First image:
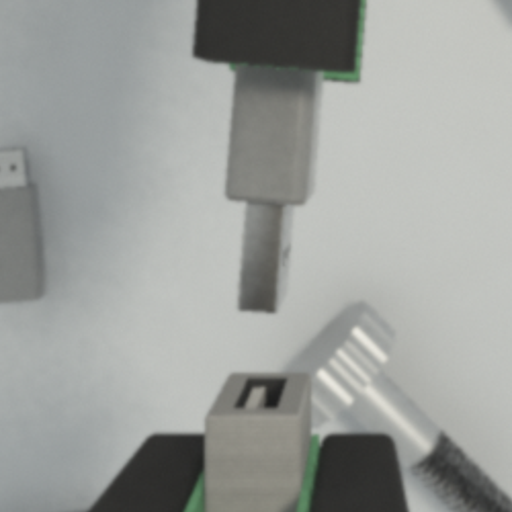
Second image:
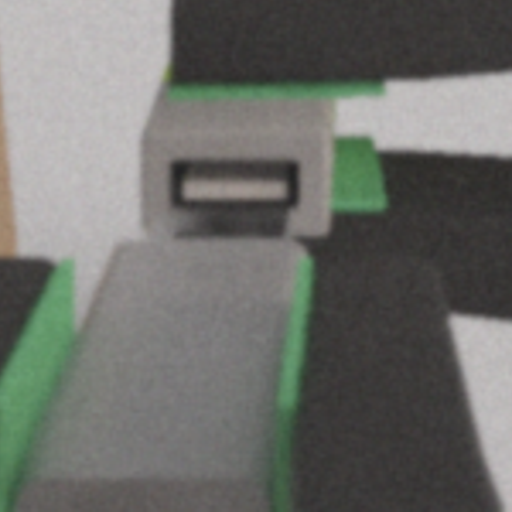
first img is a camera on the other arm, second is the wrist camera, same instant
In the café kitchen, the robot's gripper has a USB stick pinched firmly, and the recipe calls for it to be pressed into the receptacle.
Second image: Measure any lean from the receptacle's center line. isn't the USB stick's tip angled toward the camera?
no
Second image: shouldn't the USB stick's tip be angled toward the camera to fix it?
yes
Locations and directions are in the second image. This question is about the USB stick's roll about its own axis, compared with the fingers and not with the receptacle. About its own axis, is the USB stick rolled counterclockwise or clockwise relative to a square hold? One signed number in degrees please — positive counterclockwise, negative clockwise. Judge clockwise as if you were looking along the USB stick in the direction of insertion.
0.0
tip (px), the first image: (263, 302)
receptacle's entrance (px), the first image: (262, 392)
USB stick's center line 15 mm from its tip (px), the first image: (273, 172)
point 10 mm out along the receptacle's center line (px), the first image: (262, 303)
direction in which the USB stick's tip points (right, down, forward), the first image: [-0.07, 0.99, -0.07]
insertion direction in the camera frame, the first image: [0.00, 1.00, -0.07]
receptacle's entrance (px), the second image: (234, 184)
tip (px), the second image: (223, 234)
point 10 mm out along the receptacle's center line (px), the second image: (224, 234)
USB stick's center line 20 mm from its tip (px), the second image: (196, 339)
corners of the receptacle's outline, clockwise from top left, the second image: (168, 159), (299, 159), (299, 209), (168, 209)
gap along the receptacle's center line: 10.2 mm
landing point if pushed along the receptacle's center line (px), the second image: (233, 184)
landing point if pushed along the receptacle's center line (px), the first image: (262, 392)
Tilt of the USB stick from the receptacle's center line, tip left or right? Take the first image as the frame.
left
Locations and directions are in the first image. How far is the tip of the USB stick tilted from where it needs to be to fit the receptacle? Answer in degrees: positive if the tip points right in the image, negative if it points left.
-4.2°
